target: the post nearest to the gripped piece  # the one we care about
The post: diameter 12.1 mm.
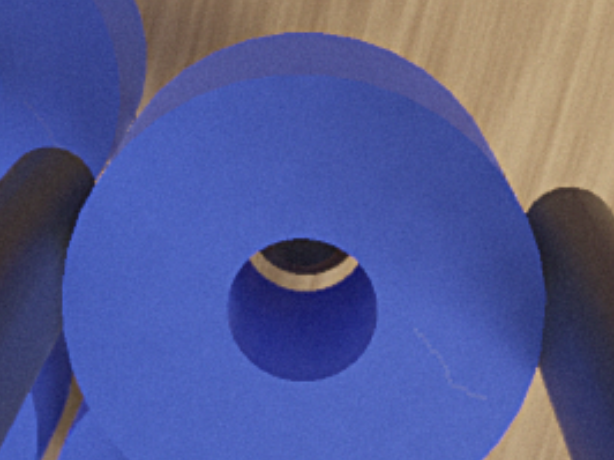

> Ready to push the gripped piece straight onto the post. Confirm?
Yes. It's lined up and straight, so slide it straight on.
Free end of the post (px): (304, 228)
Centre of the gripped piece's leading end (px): (304, 230)
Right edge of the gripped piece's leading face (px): (506, 245)
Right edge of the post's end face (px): (343, 231)
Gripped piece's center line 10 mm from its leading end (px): (303, 271)
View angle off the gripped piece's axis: 22°
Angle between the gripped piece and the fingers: 2°
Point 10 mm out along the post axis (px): (301, 269)
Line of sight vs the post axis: 22°
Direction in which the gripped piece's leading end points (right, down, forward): [0.03, -0.13, 0.99]
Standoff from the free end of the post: 0.5 mm
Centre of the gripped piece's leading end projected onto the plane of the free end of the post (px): (304, 228)
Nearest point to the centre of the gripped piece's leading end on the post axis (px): (304, 230)
